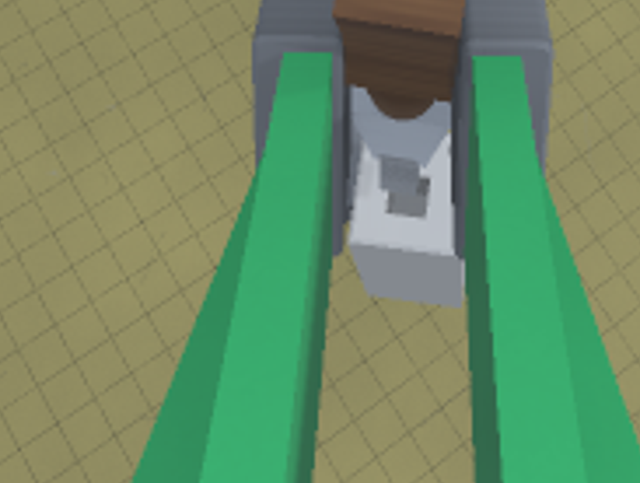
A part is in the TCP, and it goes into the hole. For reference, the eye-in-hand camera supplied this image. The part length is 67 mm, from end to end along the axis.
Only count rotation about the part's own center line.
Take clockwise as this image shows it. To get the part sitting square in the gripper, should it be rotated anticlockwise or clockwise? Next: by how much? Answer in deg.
Anticlockwise, 9°
